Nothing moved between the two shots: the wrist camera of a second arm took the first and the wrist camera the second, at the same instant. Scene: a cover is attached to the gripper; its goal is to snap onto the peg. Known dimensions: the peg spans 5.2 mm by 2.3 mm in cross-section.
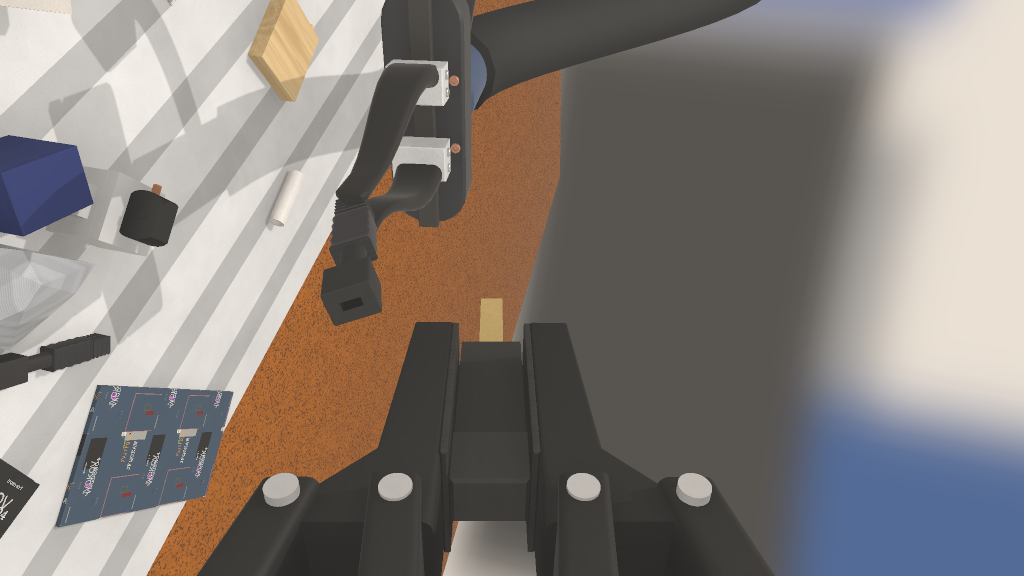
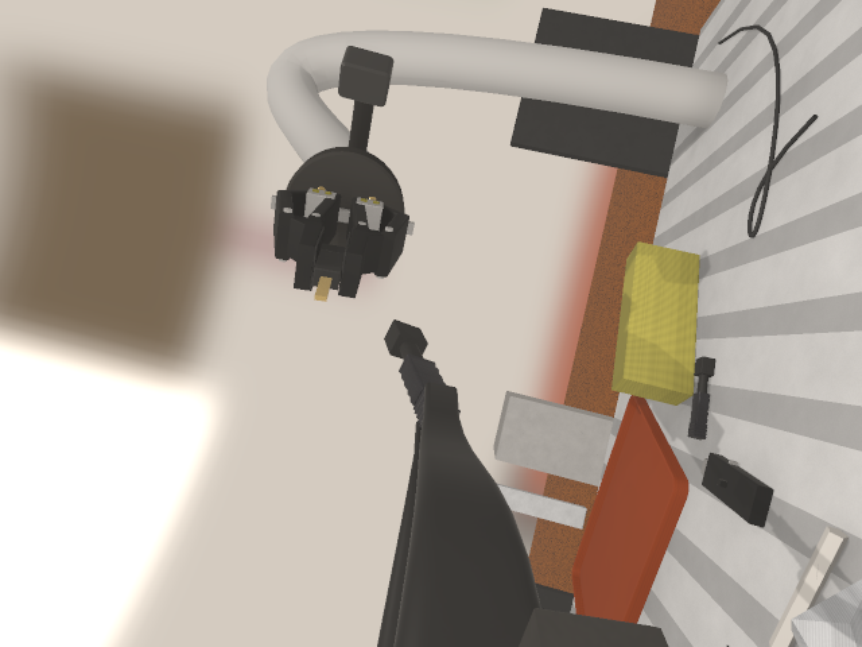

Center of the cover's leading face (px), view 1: (351, 304)
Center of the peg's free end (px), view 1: (491, 302)
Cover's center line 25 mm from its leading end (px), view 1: (353, 259)
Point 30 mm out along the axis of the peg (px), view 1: (492, 248)
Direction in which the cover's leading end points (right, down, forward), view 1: [0.19, 0.50, -0.84]
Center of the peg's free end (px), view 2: (320, 298)
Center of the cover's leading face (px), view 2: (402, 333)
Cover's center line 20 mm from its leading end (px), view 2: (412, 356)
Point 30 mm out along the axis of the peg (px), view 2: (311, 328)
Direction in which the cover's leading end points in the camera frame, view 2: [-0.25, -0.41, 0.88]
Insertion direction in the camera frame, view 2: [-0.09, -0.41, 0.91]
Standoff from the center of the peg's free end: 9 mm
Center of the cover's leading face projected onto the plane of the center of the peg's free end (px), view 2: (401, 324)
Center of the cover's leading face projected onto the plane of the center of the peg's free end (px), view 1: (344, 323)
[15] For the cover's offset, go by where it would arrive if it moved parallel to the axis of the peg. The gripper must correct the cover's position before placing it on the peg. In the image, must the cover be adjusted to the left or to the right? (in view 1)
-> To the right
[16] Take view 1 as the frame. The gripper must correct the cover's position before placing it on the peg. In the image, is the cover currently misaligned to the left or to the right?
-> To the left
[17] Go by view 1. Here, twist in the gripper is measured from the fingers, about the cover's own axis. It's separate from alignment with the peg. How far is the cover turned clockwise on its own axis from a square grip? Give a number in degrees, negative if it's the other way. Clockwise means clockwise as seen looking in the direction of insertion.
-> 15
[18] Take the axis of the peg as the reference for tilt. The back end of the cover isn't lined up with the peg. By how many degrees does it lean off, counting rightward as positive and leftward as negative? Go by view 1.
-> -10°
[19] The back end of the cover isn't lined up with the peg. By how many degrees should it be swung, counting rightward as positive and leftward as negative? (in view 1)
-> +10°
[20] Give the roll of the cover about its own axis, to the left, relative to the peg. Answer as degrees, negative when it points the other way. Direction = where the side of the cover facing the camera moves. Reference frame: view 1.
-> 15
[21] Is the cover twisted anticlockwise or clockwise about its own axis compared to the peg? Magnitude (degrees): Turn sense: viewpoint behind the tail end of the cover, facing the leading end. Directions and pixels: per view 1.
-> 15 deg clockwise
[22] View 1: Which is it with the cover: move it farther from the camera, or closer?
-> Move it closer to the camera, 14 mm.
